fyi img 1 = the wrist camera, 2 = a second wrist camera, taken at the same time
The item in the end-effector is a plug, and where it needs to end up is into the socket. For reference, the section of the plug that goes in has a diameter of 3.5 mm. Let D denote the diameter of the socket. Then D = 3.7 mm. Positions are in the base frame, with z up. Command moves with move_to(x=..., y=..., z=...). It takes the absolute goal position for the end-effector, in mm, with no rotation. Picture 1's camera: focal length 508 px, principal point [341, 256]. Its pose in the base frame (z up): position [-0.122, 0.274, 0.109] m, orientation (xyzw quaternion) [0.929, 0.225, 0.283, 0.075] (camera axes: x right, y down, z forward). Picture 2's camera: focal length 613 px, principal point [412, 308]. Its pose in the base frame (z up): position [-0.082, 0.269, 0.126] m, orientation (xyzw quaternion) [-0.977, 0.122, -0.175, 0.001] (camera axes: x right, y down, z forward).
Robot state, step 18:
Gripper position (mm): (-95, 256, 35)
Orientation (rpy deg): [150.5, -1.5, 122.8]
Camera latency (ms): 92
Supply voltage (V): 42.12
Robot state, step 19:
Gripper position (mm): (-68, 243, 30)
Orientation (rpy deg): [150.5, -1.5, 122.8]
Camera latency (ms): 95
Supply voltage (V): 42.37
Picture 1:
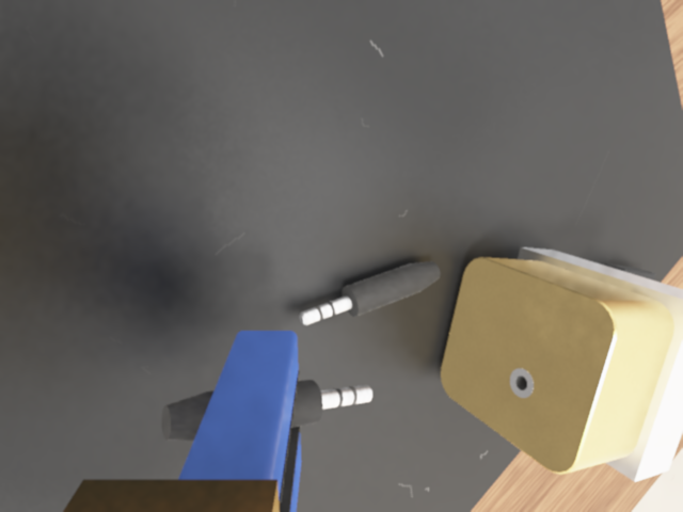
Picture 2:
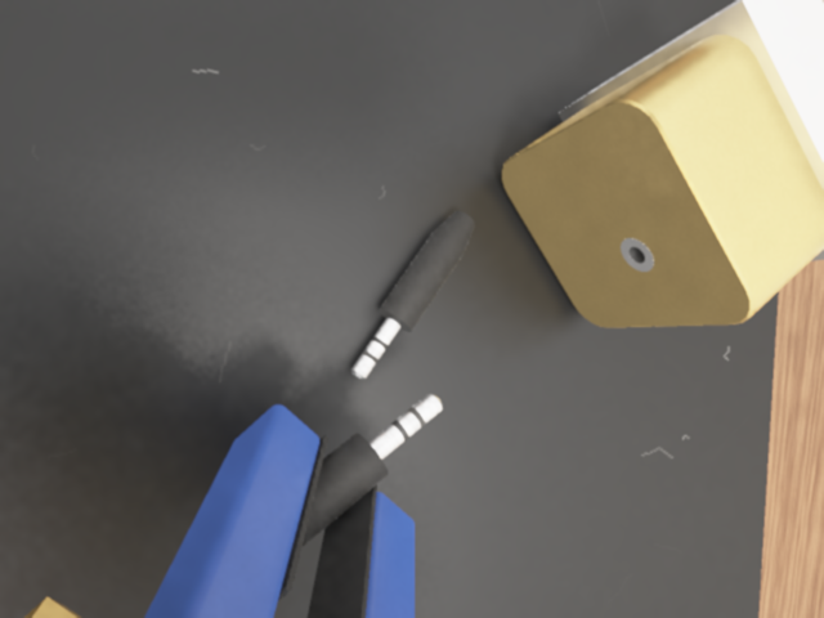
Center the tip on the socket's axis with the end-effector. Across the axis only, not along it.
move_to(x=-67, y=241, z=30)

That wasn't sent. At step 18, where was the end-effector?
(-95, 256, 35)

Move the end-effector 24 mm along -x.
move_to(x=-92, y=243, z=30)
